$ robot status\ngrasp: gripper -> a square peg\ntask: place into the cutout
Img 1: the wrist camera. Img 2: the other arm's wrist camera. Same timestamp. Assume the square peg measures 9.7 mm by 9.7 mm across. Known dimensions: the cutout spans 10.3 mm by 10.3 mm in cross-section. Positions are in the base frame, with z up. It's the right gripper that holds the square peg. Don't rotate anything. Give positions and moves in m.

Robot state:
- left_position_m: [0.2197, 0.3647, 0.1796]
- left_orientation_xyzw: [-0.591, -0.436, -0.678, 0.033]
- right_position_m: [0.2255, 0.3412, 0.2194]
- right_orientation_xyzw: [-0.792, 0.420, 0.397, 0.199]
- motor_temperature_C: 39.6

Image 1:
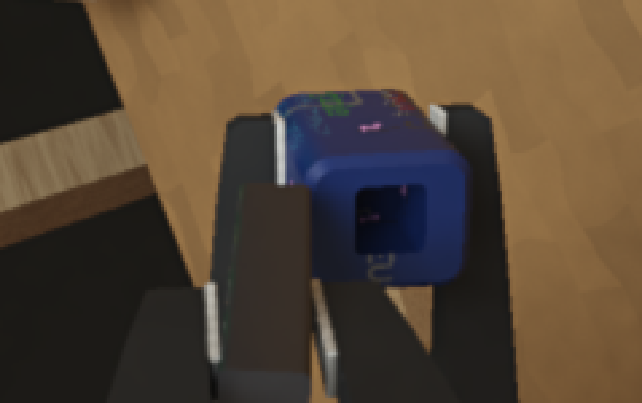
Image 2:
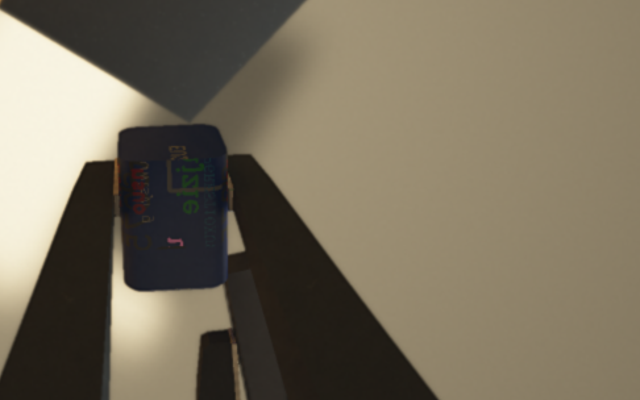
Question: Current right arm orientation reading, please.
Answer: [-0.792, 0.420, 0.397, 0.199]
